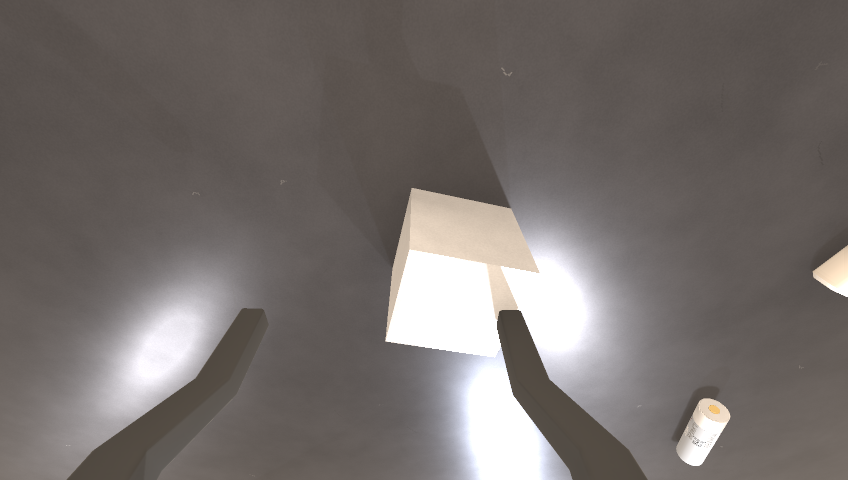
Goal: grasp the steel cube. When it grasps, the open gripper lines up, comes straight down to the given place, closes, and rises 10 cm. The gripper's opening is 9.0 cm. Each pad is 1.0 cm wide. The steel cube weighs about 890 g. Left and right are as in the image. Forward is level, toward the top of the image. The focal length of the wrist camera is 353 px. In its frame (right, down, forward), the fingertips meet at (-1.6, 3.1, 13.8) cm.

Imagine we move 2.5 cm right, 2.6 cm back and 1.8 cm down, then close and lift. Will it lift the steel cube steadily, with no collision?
No

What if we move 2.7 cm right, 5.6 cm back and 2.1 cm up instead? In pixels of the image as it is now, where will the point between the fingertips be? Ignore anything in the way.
(449, 445)

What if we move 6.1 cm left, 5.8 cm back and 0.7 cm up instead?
(259, 418)

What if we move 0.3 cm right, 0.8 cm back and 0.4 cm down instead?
(392, 323)
